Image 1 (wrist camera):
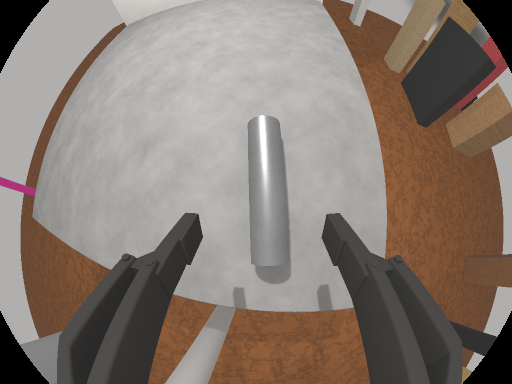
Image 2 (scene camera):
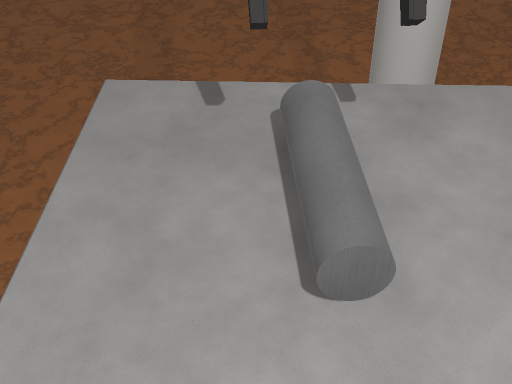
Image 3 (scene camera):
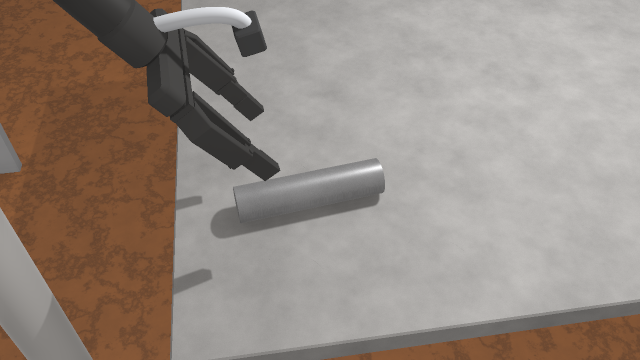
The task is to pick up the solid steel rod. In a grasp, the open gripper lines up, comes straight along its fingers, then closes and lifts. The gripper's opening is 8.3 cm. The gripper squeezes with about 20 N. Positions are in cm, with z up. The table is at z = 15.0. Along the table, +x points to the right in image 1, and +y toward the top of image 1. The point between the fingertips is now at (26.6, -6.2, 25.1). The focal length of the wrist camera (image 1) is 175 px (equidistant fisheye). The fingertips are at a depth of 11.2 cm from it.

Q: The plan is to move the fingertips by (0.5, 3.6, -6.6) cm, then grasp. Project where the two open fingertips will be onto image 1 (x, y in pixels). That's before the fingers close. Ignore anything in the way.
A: (227, 193) and (305, 193)

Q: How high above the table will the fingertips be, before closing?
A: 3.4 cm

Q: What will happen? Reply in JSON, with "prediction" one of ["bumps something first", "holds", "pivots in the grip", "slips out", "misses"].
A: {"prediction": "slips out"}
